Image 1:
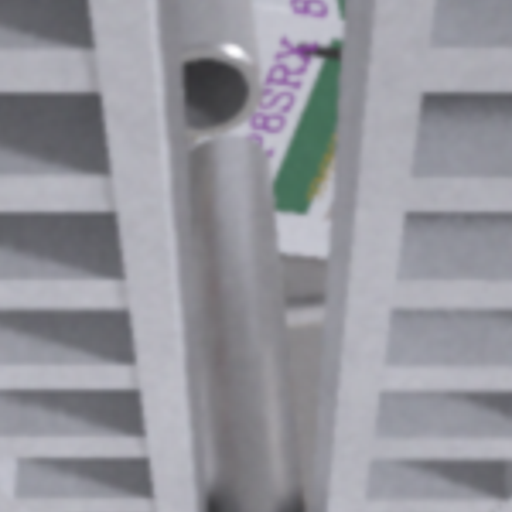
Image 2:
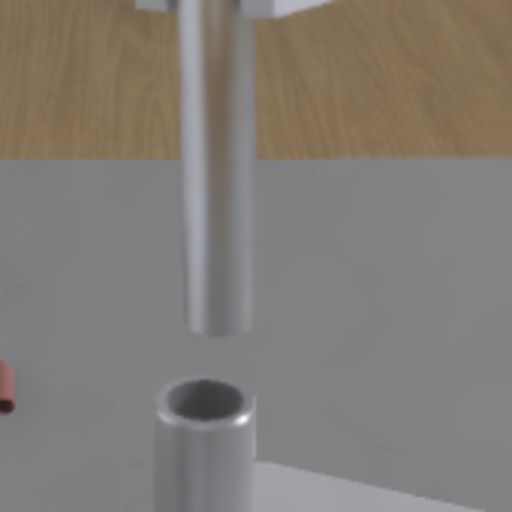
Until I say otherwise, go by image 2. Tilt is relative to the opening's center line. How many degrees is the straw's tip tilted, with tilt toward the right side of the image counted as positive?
2°

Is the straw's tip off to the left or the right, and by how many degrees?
The right, 2°

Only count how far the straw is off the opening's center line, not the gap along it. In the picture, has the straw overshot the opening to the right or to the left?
It has overshot to the right.

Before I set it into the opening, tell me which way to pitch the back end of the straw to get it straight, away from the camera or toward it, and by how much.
Toward the camera by 2°
